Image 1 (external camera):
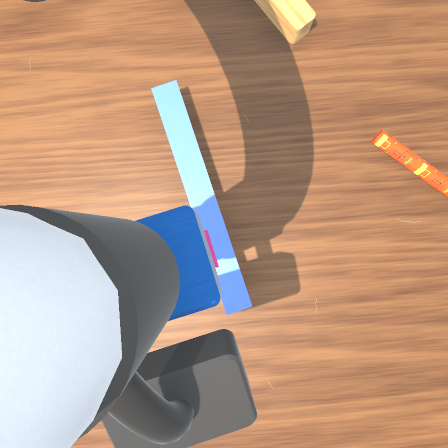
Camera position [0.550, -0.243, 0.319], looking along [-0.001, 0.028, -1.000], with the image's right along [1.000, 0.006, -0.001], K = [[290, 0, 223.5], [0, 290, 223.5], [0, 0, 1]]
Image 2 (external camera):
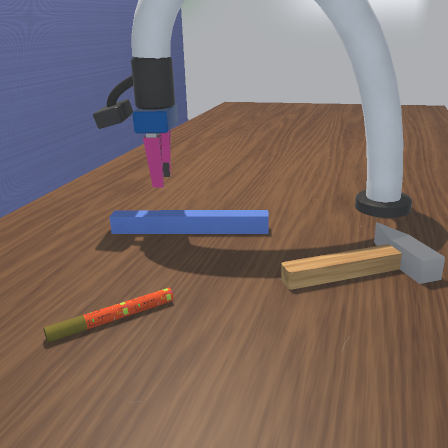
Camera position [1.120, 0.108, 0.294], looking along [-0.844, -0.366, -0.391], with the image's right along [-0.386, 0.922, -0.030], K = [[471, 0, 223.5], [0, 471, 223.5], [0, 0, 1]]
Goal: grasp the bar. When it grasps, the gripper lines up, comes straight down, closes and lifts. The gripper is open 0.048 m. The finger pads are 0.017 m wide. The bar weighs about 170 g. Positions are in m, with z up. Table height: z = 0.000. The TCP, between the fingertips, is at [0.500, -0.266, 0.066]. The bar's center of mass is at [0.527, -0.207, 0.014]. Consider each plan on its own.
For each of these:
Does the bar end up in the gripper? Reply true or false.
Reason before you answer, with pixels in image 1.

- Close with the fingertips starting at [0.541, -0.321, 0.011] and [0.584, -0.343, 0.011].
Open fingertips: [215, 306] and [256, 327]
Their height above the table: 0.011 m
Way in: clear.
The fingers overlap it by 0.018 m from their tips.
They only catch its edge, so the first finger pushes it aside.
Answer: false

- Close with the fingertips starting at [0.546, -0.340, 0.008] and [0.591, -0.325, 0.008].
Open fingertips: [220, 323] and [262, 309]
Their height above the table: 0.008 m
Way in: clear.
Between the pads: nothing. They close 0.003 m to the side of it.
Answer: false

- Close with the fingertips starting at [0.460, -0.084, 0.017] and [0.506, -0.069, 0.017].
Open fingertips: [140, 81] and [183, 67]
Their height above the table: 0.017 m
Way in: clear.
Between the pads: nothing. They close 0.008 m to the side of it.
Answer: false

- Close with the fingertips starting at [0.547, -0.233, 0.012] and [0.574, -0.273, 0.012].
Open fingertips: [221, 222] and [246, 260]
Their height above the table: 0.012 m
Way in: a finger hits the bar at [213, 225].
Answer: false

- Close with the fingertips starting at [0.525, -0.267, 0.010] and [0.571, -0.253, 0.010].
Open fingertips: [200, 255] and [243, 241]
Their height above the table: 0.010 m
Way in: clear.
The fingers overlap it by 0.018 m from their tips.
Width at the pads: 0.026 m
Once gripped, the pads press on it head-on.
Weight: about 170 g
Center of mass: [202, 197], 0.057 m horizontally from the middle of where it's gripped
The pads can hold that.
Answer: true

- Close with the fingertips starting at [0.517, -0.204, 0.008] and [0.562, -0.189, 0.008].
Open fingertips: [193, 195] and [236, 182]
Their height above the table: 0.008 m
Way in: a finger hits the bar at [193, 201].
Answer: false
